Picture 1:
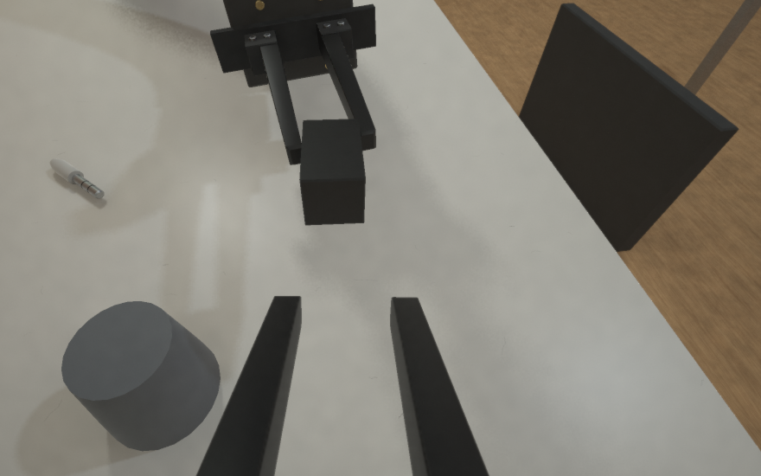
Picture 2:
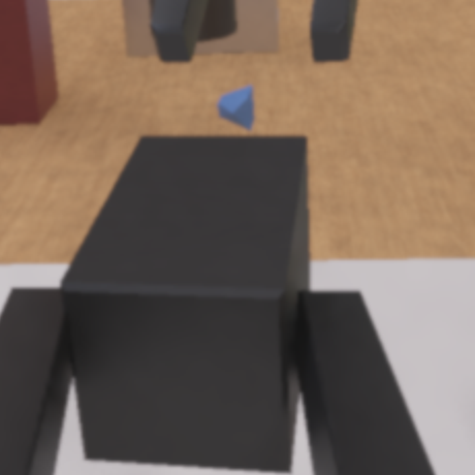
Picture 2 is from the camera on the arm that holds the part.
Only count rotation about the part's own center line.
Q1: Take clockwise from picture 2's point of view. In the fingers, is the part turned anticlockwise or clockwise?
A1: anticlockwise

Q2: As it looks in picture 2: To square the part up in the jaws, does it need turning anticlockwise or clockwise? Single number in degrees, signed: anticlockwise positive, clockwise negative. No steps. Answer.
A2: -5

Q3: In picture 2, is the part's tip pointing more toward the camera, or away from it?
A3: away

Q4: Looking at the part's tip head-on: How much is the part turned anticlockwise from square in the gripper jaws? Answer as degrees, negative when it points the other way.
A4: -5

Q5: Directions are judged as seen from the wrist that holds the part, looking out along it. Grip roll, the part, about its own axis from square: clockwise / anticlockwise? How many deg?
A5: anticlockwise, 5 degrees
